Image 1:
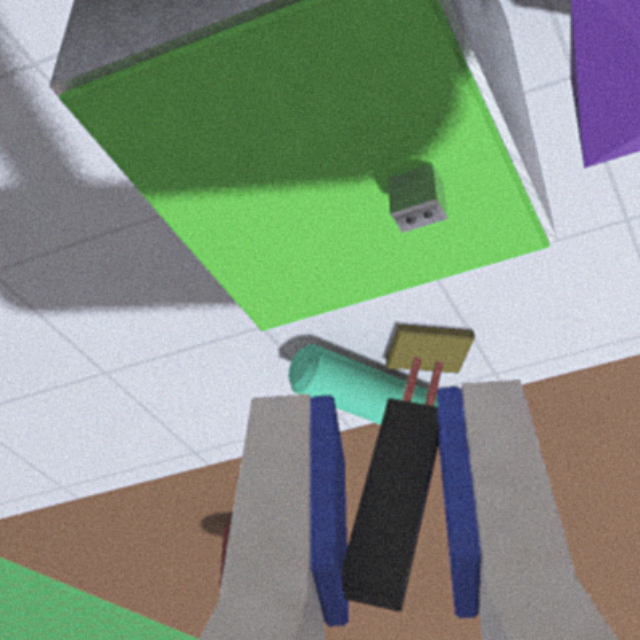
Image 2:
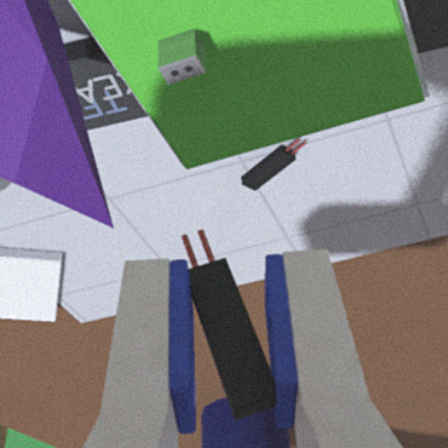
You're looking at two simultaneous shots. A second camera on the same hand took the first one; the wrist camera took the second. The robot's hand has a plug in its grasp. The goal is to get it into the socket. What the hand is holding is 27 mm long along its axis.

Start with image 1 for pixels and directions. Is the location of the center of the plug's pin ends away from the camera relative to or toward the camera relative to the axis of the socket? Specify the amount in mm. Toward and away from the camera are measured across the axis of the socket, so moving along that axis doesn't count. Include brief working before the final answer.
Image 1: tip at (428, 361), socket at (419, 218)
Image 2: tip at (192, 233), socket at (181, 71)
Let g be the gap along the axis, d the offset away from image 1's camera, and s the offset to the right in image 1
s ≈ -0.6 mm
In image 1 it looks 16.2 mm out along the axis: 0.74 g + 0.67 d = 16.2
In image 2 it looks 24.2 mm out along the axis: 0.69 g - 0.72 d + 0.07 s = 24.2
Solving: g = 28.0 mm, d = -6.8 mm
Answer: toward, 6.8 mm
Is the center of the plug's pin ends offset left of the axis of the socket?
yes
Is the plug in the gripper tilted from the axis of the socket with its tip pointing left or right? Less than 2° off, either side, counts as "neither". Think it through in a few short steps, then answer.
Tip at (428, 361)
20 mm back along its center line: (387, 526)
If it were straight, that would be at (444, 531)
The difference has a component of 56.0 px left
At about 10.06 px/mm, that's 56.0 / 10.06 = 5.6 mm
Its tail end leans asin(5.6 / 20) = 16° that way, so its tip points right
Answer: right
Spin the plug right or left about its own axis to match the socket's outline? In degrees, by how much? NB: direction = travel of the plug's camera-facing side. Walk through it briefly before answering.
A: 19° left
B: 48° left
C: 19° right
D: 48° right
Across its tip, its midline runs from (412, 359) to (443, 364)
Matched to the socket, that would run from (414, 362) to (442, 361)
So it's rolled about 19° right
Answer: A
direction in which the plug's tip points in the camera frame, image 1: [0.24, -0.70, 0.67]
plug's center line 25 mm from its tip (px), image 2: (251, 390)
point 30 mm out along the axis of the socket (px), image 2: (183, 218)
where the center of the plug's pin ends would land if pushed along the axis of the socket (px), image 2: (189, 99)
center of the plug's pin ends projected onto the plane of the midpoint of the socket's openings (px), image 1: (411, 184)
